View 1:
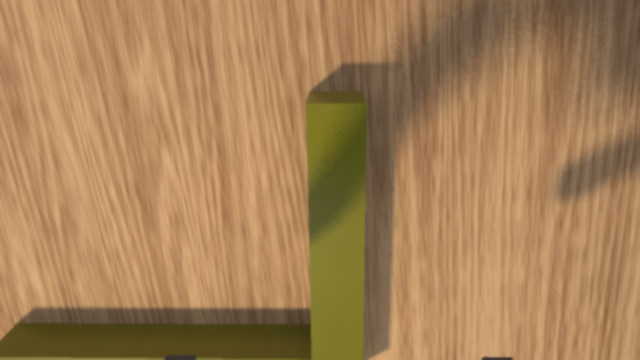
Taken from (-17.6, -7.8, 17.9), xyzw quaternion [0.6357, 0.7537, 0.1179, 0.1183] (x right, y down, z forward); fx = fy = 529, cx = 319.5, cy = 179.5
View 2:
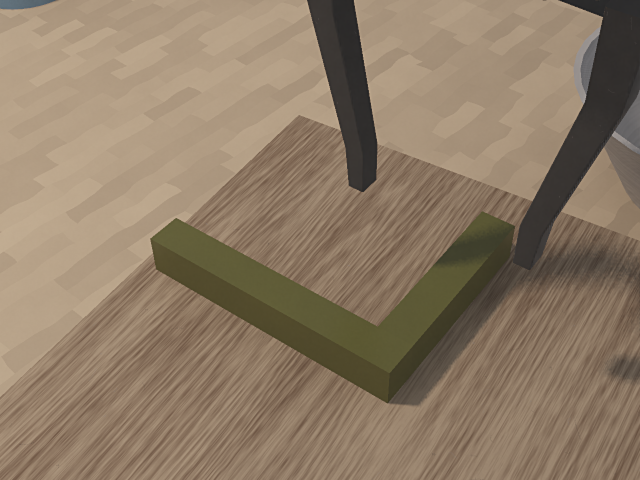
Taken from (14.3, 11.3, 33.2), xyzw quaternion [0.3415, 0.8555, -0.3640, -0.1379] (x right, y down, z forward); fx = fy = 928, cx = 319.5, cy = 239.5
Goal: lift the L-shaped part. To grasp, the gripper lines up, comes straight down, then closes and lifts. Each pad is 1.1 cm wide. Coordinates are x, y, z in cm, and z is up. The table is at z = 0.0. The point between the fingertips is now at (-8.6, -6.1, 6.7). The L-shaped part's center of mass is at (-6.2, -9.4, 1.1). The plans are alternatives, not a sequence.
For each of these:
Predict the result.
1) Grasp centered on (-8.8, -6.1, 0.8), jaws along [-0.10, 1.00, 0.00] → It's held firmly, and lifts cleanly.
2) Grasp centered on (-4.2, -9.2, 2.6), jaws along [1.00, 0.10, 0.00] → The fingers miss it, and close on air.
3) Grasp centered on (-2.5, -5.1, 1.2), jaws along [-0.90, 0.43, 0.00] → A finger catches its edge, and pushes it aside.
